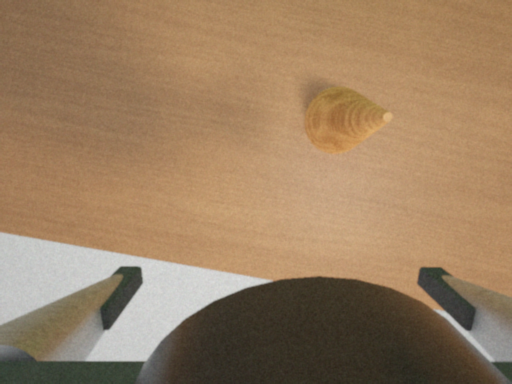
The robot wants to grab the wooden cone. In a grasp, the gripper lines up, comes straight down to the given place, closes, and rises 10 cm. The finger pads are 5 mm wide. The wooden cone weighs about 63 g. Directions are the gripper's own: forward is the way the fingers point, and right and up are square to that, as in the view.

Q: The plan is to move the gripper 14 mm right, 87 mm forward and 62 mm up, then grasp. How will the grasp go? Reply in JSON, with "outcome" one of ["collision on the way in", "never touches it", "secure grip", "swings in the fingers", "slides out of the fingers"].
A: {"outcome": "collision on the way in"}

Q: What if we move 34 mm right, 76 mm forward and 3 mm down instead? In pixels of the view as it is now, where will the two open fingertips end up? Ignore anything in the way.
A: [240, 218] and [398, 218]

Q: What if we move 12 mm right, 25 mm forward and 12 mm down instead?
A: [192, 269] and [408, 270]

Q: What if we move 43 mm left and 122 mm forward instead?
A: [151, 195] and [278, 195]
